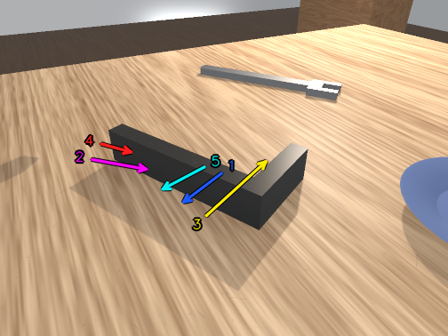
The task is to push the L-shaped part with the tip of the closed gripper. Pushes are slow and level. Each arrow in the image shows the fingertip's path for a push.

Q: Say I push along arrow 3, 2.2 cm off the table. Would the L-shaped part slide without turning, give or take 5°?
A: No.
